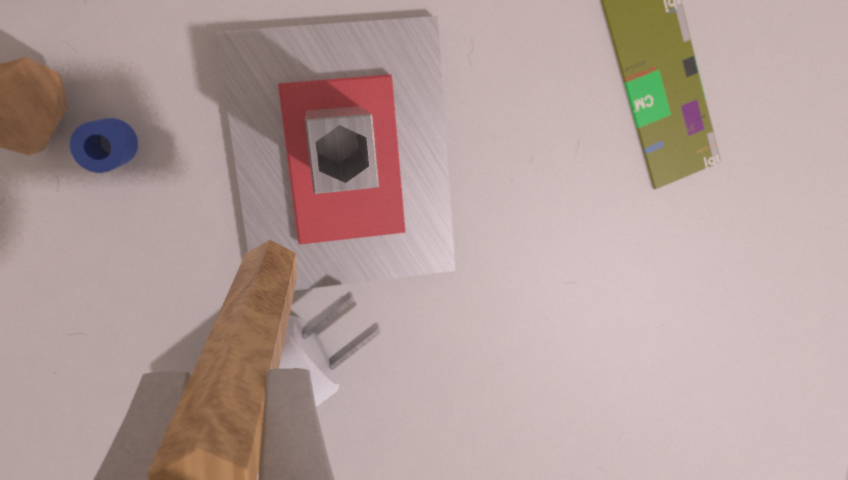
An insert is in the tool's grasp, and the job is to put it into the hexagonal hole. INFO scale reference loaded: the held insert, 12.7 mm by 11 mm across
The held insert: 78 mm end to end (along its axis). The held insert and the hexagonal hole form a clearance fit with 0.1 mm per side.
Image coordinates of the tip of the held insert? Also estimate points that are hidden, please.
(271, 266)
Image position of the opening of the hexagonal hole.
(342, 154)
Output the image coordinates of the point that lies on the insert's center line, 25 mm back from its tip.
(257, 311)
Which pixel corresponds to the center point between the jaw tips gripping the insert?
(231, 380)
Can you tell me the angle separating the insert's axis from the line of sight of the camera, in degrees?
21°
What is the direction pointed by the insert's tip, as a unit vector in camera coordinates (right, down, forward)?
[-0.11, -0.30, 0.95]
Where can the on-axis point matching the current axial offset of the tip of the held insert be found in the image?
(343, 155)
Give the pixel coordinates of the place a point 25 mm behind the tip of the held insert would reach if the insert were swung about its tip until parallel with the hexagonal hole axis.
(263, 301)
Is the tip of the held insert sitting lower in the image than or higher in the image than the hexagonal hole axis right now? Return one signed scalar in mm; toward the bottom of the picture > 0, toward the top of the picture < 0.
24.5
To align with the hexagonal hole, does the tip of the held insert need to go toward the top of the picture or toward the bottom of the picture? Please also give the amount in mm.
Up, 24.5 mm
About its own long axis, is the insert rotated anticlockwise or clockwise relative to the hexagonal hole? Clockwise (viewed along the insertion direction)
Clockwise
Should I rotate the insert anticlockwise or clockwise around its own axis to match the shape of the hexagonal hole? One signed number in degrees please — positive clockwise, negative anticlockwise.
-6
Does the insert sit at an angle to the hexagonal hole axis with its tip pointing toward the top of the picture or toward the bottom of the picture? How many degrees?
Up, 4°
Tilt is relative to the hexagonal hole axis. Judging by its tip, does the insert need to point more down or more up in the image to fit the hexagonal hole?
down
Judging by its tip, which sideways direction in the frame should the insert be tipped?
Left
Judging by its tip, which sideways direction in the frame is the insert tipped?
Right
